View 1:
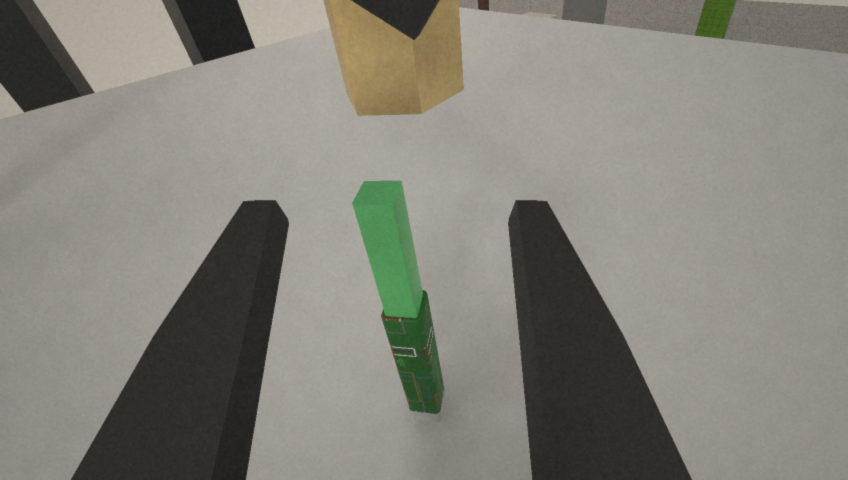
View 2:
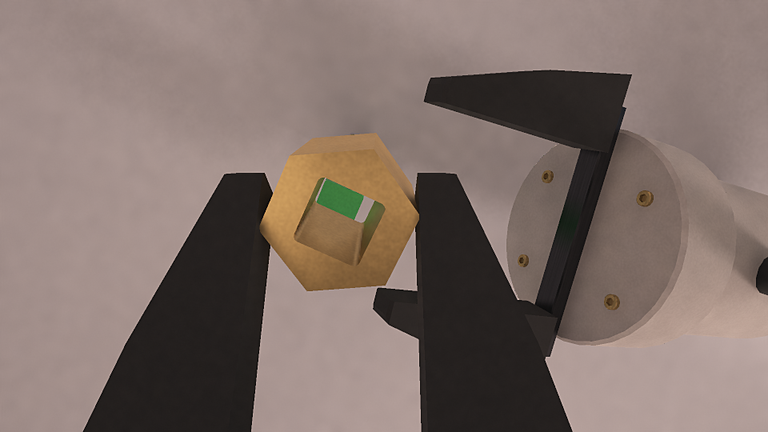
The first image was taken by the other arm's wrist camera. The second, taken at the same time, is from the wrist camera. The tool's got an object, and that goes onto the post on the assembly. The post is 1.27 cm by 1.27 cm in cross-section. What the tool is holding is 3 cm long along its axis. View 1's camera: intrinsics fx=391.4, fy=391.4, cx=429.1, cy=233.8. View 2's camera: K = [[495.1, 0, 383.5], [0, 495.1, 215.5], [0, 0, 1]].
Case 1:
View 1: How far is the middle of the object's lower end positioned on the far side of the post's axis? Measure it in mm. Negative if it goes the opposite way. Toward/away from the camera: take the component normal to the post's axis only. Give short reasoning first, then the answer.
View 1: leading end at (403, 93), post at (377, 192)
View 2: leading end at (349, 189), post at (337, 206)
Let g be the gap along the axis, d the offset away from view 1's camera, and s the offset to the right in view 1
s ≈ 12.1 mm
In view 1 it looks 22.0 mm out along the axis: 0.84 g + 0.53 d - 0.03 s = 22.0
In view 2 it looks 1.4 mm across the axis (right is positive): -0.95 d - 0.3 s = 1.4
Solving: g = 30.0 mm, d = -5.3 mm
Answer: -5.3
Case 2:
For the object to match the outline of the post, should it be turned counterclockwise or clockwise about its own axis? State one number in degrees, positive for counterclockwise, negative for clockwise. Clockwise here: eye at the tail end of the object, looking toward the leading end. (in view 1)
2
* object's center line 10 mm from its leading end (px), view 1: (396, 49)
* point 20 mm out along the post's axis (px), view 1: (362, 130)
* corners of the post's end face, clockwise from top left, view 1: (363, 180), (402, 180), (392, 205), (351, 204)
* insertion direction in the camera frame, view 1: [0.11, 0.76, 0.64]
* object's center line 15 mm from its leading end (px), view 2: (345, 203)
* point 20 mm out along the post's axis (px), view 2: (330, 224)
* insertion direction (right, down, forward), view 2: [0.00, -0.26, 0.97]
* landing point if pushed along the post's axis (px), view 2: (356, 168)
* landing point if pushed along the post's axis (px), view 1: (419, 194)
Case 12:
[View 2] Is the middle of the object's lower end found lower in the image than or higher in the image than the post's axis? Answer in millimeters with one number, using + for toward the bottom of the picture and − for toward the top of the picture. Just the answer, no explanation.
-11.7
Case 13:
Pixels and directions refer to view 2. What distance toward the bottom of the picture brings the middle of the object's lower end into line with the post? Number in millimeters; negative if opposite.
11.7
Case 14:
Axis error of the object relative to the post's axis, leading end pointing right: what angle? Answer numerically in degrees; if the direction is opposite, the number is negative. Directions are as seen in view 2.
0
